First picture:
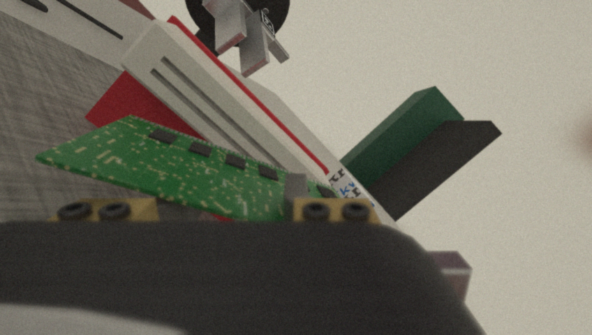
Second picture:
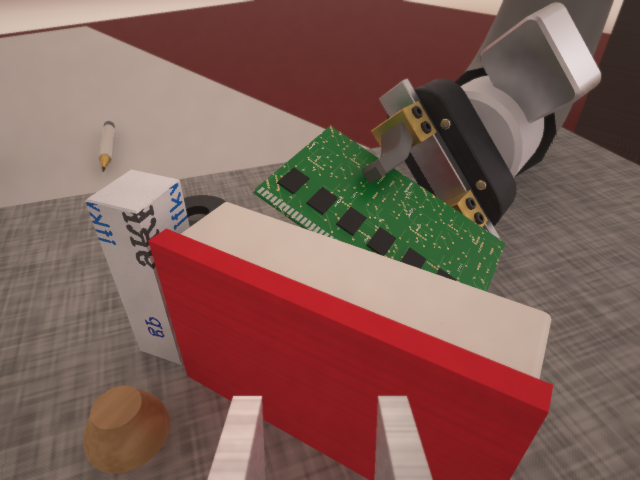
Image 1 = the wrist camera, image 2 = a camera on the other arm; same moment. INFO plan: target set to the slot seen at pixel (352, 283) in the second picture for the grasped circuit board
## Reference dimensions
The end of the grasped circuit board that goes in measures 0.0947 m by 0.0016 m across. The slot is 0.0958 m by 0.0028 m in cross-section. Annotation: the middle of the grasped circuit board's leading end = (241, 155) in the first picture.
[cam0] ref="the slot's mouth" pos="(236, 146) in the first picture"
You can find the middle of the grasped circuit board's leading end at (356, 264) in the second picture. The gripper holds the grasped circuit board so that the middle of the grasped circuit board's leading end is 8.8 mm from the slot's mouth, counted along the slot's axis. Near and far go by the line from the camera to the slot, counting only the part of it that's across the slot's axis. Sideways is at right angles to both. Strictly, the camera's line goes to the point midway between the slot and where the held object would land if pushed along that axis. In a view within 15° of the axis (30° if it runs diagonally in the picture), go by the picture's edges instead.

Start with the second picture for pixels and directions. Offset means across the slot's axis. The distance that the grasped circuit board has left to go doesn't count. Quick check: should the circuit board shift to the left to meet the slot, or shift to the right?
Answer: It should shift to the right.
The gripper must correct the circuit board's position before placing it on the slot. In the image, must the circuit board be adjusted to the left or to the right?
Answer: To the right
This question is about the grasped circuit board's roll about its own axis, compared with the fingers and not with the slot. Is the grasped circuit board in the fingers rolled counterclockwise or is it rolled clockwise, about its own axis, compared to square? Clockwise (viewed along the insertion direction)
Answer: clockwise
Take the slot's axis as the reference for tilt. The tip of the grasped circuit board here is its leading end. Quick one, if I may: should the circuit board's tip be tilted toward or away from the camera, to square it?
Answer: Toward
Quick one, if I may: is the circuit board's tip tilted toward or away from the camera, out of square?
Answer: Away
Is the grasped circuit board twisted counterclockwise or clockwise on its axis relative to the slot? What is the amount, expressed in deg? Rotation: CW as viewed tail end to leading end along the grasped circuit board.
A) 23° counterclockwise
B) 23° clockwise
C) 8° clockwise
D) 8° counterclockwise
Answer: A
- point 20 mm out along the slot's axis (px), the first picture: (233, 160)
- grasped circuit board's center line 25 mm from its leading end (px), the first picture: (240, 174)
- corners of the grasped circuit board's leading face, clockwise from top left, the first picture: (137, 116), (328, 184), (327, 187), (136, 120)
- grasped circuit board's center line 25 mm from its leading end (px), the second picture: (383, 226)
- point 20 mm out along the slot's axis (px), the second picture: (376, 251)
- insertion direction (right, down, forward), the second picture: [-0.50, 0.52, -0.69]
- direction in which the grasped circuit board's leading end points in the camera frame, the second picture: [-0.50, 0.57, -0.65]
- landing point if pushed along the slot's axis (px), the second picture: (345, 279)
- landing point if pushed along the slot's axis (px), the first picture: (241, 149)
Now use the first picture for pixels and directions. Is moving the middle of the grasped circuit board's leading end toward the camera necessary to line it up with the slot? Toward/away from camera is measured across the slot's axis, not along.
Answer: yes
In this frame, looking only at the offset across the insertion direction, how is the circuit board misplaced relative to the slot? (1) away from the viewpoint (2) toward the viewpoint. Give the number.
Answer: 1
